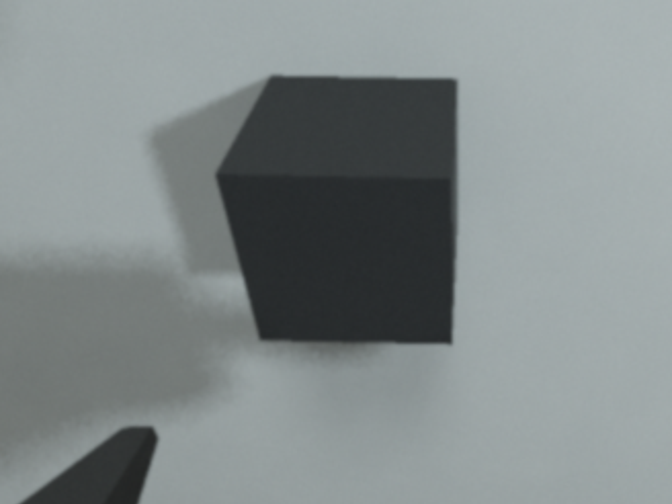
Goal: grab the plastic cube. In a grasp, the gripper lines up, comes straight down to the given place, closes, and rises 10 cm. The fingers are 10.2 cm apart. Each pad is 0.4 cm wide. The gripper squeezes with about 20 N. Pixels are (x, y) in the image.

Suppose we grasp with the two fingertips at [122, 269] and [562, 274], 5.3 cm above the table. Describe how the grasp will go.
The fingers miss it, and close on air.
